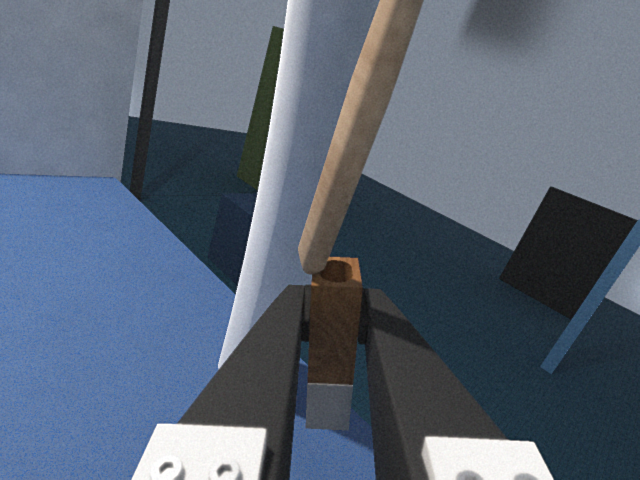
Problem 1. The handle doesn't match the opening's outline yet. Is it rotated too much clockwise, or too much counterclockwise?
It's rotated too much counterclockwise.
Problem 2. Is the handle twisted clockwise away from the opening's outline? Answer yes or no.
No
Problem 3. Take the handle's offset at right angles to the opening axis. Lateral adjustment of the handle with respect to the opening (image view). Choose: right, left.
Right
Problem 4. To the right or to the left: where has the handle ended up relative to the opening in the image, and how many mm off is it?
To the left, 8.8 mm
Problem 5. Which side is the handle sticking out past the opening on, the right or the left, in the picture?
left
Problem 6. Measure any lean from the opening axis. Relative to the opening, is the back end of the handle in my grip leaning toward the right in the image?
Yes
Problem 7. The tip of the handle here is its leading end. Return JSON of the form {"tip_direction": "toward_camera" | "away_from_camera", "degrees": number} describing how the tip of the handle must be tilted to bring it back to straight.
{"tip_direction": "toward_camera", "degrees": 17}
